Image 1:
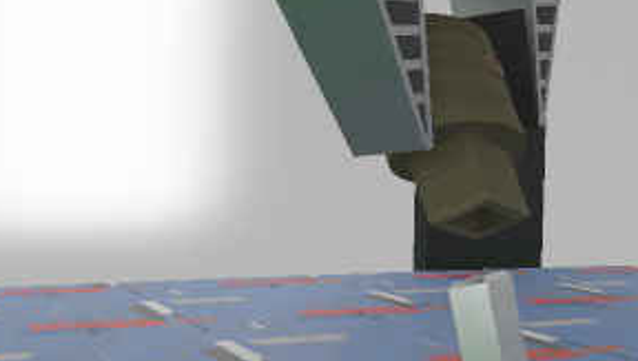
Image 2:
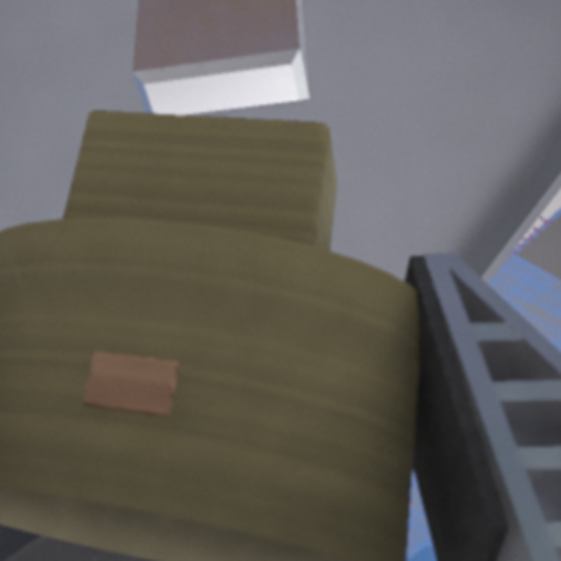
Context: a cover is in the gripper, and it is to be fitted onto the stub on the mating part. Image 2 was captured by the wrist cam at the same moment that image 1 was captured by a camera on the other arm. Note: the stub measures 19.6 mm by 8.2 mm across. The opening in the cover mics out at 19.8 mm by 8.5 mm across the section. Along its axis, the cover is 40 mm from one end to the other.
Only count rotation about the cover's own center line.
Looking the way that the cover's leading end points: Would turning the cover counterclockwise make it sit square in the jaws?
No
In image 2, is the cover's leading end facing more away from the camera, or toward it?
Away
